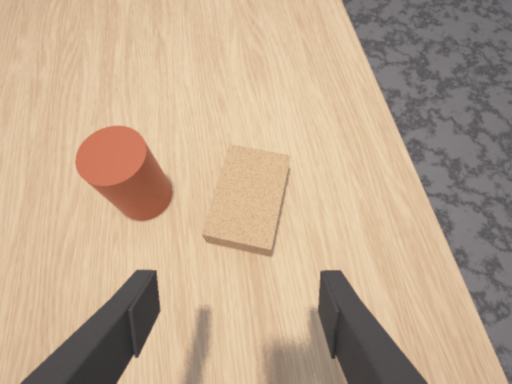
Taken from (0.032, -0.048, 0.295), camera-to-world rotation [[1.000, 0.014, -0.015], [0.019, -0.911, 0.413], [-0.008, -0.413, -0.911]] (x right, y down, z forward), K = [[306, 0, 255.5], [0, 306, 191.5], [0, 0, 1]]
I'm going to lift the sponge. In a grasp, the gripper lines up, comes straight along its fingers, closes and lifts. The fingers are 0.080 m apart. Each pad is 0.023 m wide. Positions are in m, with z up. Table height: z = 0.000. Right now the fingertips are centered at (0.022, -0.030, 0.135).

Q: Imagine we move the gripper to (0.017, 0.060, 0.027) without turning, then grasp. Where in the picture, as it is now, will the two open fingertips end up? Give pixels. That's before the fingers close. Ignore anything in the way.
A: (202, 204) and (287, 204)

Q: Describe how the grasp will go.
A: It's held firmly, and lifts cleanly.
